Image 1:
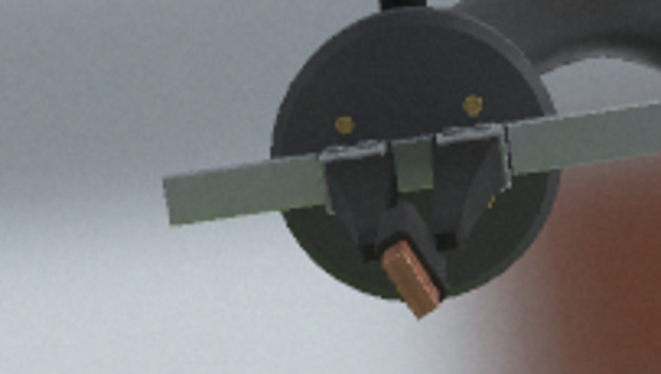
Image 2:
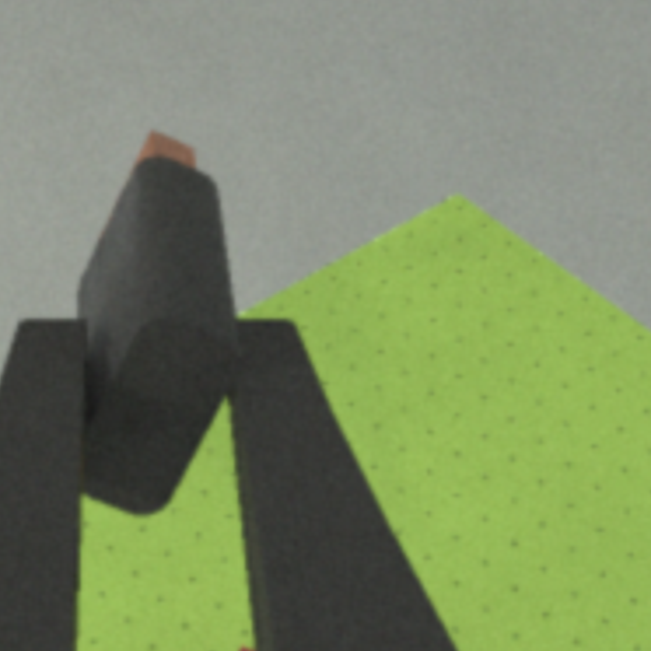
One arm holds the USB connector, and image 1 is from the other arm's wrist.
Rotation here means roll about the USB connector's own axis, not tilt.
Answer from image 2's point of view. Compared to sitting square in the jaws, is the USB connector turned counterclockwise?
no
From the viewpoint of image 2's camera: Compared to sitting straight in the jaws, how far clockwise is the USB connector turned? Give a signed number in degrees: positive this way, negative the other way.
24.4
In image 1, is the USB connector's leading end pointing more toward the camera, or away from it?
toward
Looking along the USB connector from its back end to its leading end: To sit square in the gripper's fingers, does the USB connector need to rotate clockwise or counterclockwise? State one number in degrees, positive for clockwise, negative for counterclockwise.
-24.4
